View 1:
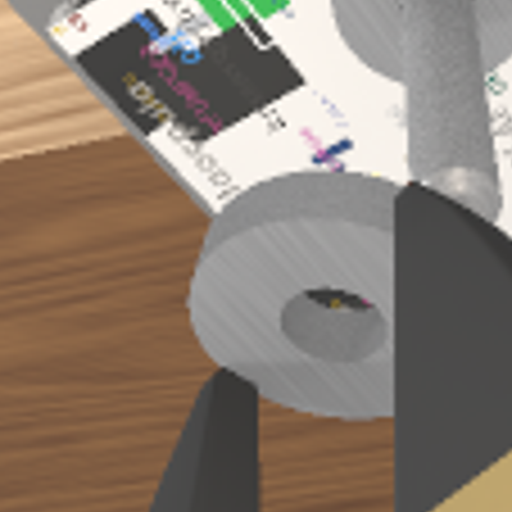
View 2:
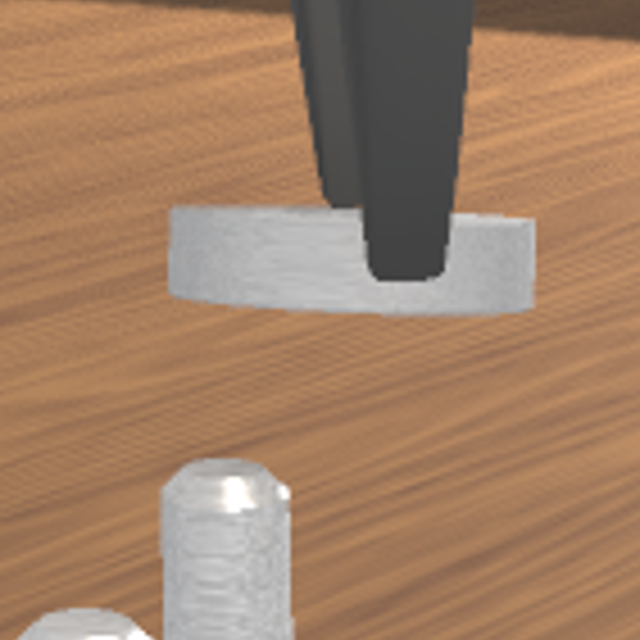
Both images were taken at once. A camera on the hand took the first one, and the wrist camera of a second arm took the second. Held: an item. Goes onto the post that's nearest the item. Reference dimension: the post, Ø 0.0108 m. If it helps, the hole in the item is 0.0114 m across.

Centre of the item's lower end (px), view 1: (343, 275)
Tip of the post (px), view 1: (457, 215)
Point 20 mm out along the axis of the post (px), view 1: (469, 334)
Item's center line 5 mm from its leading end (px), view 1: (336, 309)
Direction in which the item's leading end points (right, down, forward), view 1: [0.15, -0.70, 0.70]
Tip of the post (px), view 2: (223, 468)
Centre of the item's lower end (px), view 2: (348, 301)
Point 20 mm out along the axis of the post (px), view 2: (218, 236)
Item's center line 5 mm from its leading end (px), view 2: (349, 243)
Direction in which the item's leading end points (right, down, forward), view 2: [-0.03, 1.00, -0.06]
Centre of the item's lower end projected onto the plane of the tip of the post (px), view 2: (351, 445)
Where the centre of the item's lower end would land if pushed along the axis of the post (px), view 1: (344, 203)
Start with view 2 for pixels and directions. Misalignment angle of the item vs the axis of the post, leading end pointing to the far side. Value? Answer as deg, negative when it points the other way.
-9
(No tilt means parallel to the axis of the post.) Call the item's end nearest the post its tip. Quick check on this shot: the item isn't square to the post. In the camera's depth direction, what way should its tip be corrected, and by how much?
Away from the camera, 9°
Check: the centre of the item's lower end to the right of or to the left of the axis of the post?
Right
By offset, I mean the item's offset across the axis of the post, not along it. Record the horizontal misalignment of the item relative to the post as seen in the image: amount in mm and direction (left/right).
11 mm right
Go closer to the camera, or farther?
Closer.
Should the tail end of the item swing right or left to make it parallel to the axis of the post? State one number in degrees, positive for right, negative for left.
-2
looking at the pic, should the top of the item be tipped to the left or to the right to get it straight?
left
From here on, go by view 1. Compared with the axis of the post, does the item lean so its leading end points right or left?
Right
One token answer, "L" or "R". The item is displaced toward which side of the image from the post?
L
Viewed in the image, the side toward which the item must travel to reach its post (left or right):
Right
